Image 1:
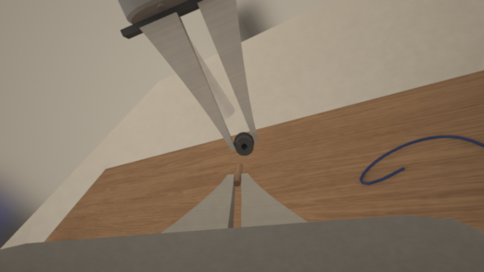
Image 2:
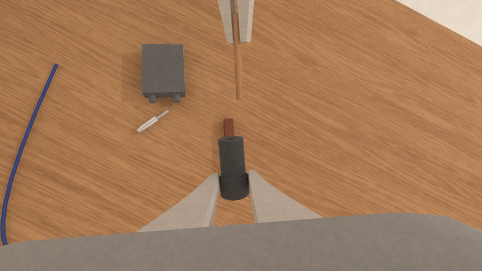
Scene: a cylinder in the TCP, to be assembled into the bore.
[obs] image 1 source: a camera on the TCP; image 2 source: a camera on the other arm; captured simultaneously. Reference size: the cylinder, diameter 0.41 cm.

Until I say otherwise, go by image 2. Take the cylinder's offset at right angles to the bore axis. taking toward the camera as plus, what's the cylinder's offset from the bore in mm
-9 mm

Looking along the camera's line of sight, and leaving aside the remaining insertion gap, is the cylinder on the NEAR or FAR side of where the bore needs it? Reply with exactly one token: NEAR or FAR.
FAR

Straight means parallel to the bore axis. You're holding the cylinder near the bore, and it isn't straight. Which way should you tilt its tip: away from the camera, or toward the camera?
toward

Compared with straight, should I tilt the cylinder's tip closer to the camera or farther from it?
Closer to the camera.

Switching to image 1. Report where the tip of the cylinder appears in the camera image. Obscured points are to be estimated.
[240, 166]

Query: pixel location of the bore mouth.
[244, 146]

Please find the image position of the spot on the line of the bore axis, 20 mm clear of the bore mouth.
[244, 150]

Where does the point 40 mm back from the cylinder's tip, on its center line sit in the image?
[237, 179]

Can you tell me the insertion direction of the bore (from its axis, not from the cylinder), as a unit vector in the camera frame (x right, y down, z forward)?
[-0.01, -0.10, 0.99]

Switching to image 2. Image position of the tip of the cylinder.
[239, 99]

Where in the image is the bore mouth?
[230, 138]

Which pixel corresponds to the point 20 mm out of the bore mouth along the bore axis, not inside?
[227, 104]

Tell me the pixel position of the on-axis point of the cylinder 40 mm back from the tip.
[236, 30]

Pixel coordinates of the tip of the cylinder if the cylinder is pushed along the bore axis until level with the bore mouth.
[242, 134]

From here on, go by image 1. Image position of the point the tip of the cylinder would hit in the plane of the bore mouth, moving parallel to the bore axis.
[240, 160]

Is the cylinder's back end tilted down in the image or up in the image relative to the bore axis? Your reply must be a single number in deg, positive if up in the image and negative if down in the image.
+1
